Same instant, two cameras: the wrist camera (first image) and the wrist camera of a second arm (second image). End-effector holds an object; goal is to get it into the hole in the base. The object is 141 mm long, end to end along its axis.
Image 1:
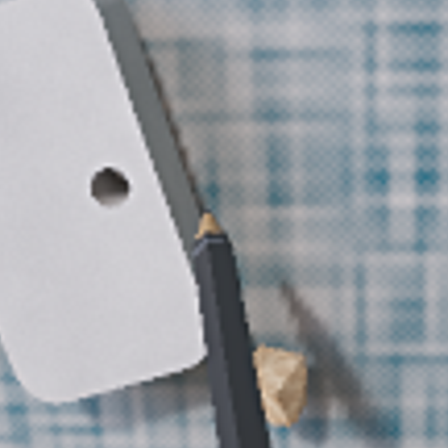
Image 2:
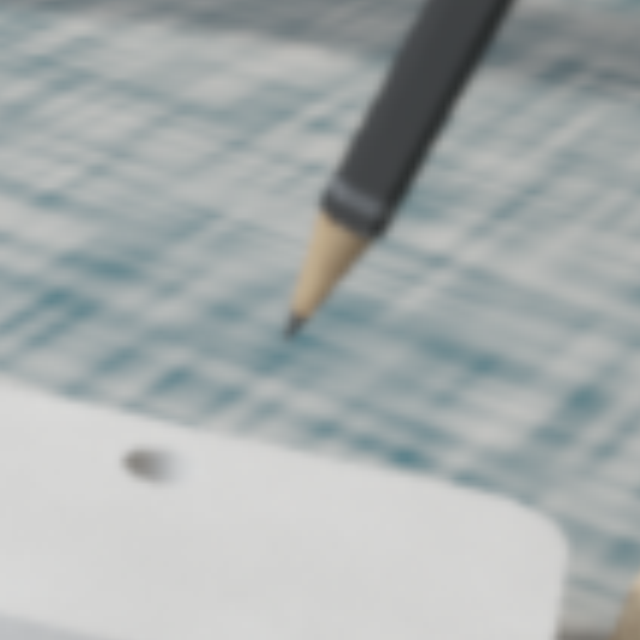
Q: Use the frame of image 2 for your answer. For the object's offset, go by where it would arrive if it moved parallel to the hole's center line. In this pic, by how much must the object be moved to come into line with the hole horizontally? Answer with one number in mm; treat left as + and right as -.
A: +10.7 mm
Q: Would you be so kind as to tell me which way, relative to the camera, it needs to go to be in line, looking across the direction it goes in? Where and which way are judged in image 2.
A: Toward the camera
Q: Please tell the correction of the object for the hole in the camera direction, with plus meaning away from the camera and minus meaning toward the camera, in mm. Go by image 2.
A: -19.0 mm
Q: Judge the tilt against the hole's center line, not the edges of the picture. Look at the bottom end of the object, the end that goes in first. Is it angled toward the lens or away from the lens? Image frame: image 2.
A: toward
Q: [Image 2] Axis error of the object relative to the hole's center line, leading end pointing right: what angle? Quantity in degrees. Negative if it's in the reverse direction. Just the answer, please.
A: -17.2
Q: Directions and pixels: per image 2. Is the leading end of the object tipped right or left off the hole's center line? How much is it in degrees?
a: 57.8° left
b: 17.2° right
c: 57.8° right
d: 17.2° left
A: d
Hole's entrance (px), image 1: (110, 188)
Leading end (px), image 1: (207, 210)
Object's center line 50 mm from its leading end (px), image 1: (231, 361)
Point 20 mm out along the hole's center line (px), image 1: (85, 215)
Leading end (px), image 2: (285, 340)
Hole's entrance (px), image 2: (161, 466)
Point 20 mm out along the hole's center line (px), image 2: (189, 293)
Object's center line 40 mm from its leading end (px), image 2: (465, 10)
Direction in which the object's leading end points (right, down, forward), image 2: [-0.38, 0.83, 0.42]
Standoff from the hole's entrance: 8.1 mm
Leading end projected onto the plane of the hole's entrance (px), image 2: (273, 406)
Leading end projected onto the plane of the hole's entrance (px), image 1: (213, 199)
